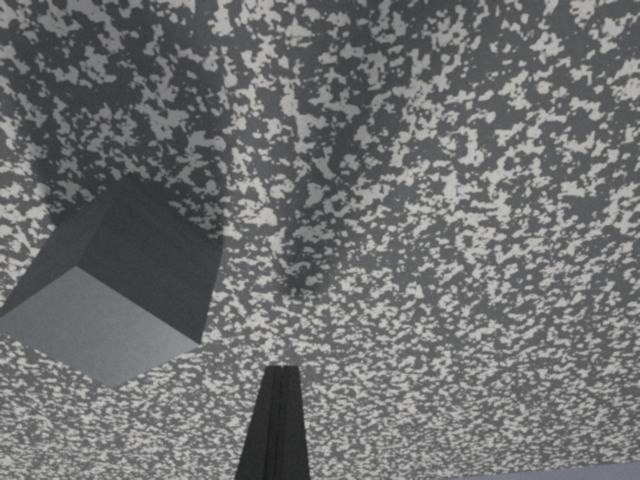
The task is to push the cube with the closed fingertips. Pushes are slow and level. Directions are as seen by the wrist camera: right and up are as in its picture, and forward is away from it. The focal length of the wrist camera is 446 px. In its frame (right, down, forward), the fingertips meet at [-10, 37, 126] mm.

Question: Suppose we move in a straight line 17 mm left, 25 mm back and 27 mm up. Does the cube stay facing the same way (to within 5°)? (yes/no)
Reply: no
